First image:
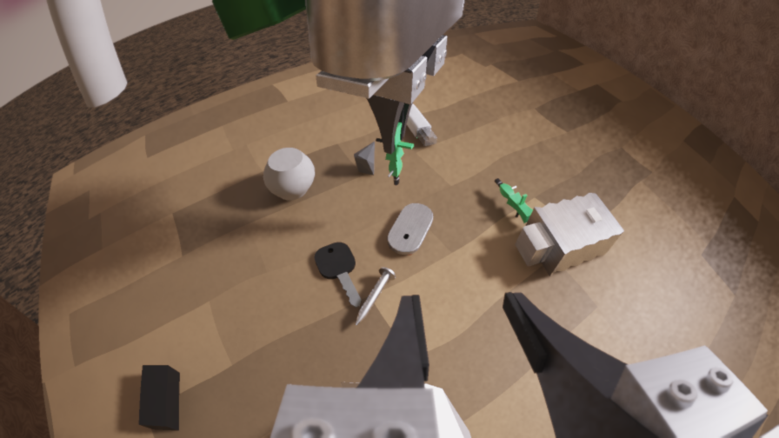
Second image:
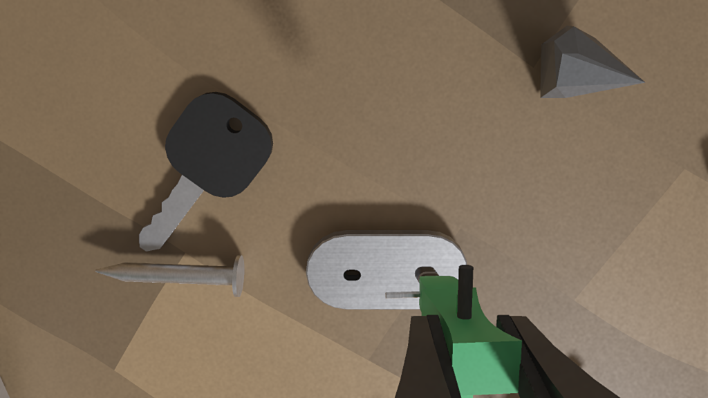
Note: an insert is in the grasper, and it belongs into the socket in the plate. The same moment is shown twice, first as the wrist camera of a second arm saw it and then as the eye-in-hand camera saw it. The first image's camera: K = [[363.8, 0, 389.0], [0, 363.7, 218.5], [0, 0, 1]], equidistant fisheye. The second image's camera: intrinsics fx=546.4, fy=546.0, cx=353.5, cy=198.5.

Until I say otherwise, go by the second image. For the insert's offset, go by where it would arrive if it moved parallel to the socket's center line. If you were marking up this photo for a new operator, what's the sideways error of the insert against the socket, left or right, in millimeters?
Right, 17.1 mm

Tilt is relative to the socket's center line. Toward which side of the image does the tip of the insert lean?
Left

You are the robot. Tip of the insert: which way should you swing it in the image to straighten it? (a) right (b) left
a

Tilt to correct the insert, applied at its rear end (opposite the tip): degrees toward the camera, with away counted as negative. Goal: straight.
-7°

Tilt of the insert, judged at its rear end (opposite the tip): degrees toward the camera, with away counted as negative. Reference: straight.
7°

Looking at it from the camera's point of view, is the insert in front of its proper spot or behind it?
front
